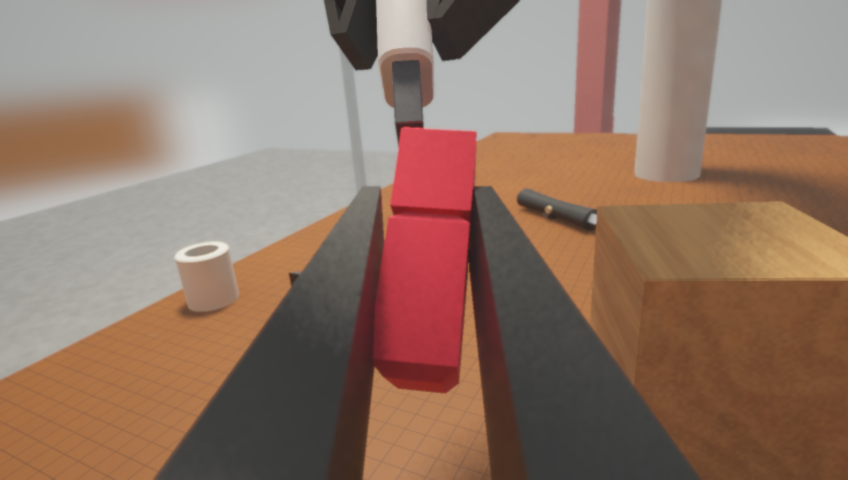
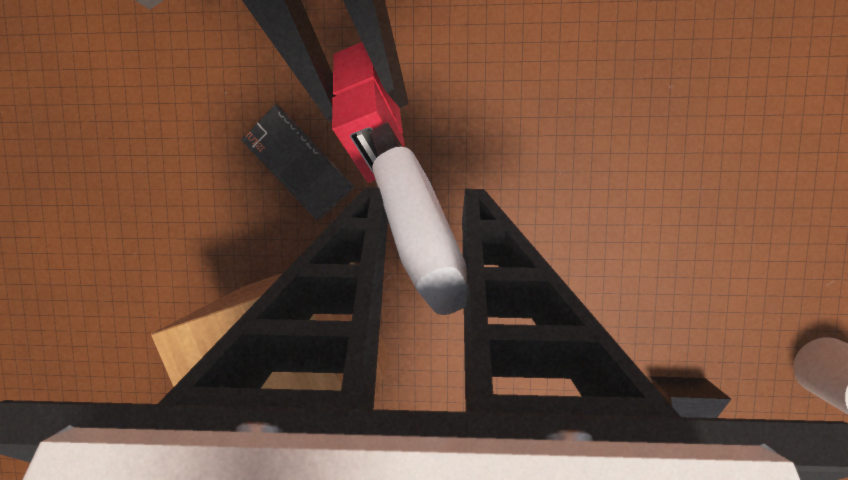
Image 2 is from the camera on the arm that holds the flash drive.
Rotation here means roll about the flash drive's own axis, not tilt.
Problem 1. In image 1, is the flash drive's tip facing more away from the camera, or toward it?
toward
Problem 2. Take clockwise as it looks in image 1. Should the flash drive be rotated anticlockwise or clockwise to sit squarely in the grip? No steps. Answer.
anticlockwise
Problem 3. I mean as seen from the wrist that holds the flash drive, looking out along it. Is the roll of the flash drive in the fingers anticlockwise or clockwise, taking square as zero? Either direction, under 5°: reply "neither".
anticlockwise
